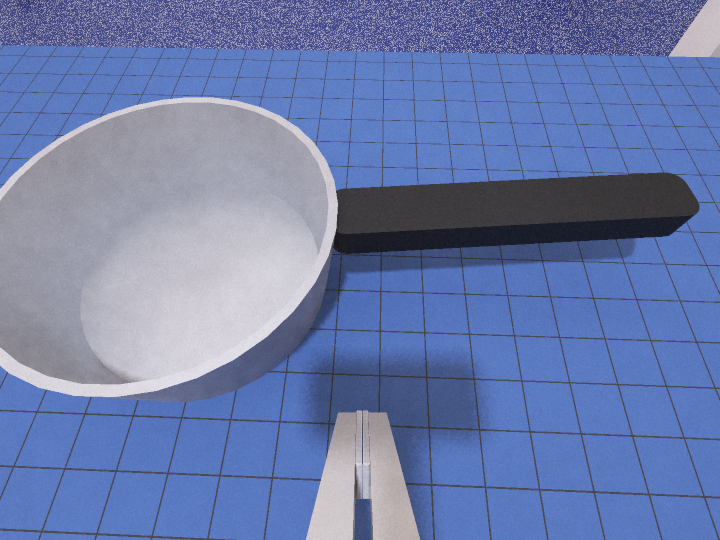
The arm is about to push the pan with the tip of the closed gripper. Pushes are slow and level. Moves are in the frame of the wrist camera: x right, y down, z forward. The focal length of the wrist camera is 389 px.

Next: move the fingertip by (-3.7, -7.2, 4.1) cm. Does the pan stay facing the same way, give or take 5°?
No

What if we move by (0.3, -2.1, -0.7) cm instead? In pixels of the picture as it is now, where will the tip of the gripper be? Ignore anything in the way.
(370, 373)

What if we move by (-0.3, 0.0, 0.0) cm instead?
(353, 424)

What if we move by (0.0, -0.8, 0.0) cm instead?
(362, 403)
